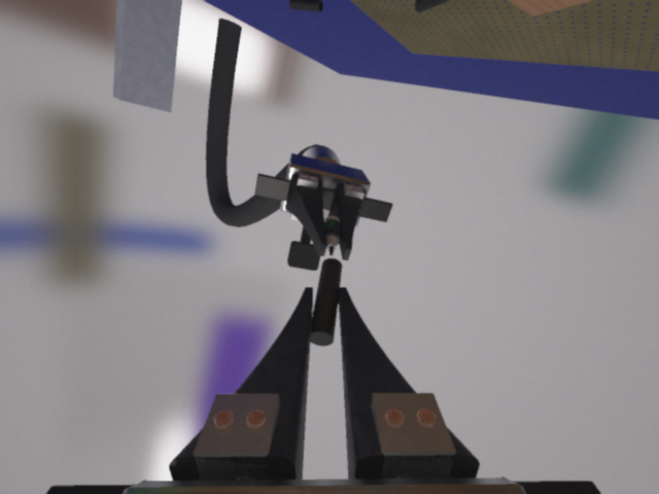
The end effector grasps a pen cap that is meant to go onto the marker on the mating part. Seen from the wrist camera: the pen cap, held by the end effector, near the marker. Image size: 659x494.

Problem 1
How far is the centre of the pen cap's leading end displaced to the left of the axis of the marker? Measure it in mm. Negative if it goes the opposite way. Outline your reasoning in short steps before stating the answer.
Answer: Leading end at (332, 265), marker at (331, 254)
Gap along the axis ≈ 11.0 mm
Pushed straight on, it lands at (332, 256)
Its miss has a component of 1.1 px right
Scale that way ≈ 1.59 px/mm
Offset = 1.1 / 1.59 = 0.7 mm
Answer: -0.7

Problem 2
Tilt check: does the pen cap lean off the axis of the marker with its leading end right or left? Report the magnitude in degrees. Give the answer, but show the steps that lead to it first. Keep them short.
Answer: Leading end at (332, 265)
50 mm back along its center line: (320, 339)
If it were straight, that would be at (331, 321)
The difference has a component of 9.9 px left
At about 2.15 px/mm, that's 9.9 / 2.15 = 4.6 mm
Its back end leans asin(4.6 / 50) = 5° that way, so its leading end points right
Answer: Right, 5°

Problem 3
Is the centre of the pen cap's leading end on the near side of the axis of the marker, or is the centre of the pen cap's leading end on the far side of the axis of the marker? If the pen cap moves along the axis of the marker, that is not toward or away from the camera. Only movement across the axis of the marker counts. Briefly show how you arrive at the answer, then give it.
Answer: Leading end at (332, 265), marker at (331, 254)
Gap along the axis ≈ 11.0 mm
Pushed straight on, it lands at (332, 256)
Its miss has a component of 1.6 px to the far side
Scale that way ≈ 1.39 px/mm
Offset = 1.6 / 1.39 = 1.2 mm
Answer: Far side

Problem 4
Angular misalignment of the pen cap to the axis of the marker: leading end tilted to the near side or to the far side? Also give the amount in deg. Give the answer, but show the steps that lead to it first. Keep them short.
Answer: If it were straight, the pen cap would be seen about 31° from end-on
It's seen about 45° from end-on
Its back end leans 45 - 31 = 14° to the far side, so its leading end points to the near side
Answer: Near side, 14°
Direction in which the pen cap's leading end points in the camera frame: [0.11, -0.65, 0.75]
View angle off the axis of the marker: 29°
